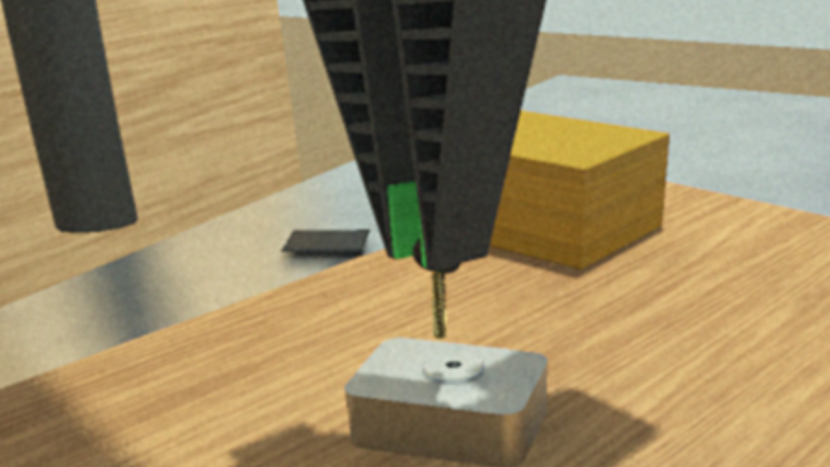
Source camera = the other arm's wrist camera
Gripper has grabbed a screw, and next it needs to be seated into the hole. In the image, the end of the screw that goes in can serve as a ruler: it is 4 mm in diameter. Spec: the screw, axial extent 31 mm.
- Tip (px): (439, 336)
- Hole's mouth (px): (453, 364)
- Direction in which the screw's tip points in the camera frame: [-0.02, 0.72, 0.70]
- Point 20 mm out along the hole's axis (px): (450, 301)
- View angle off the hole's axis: 63 degrees
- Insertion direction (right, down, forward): [0.02, 0.84, 0.55]
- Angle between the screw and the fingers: 18 degrees
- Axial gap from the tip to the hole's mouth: 10 mm
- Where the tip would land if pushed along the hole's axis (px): (441, 368)

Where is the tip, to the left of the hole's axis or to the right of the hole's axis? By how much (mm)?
4 mm left

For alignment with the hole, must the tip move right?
Yes

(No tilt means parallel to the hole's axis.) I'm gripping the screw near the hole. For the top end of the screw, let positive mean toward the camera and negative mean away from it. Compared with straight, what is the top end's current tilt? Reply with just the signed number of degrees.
11

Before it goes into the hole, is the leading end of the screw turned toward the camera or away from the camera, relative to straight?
away
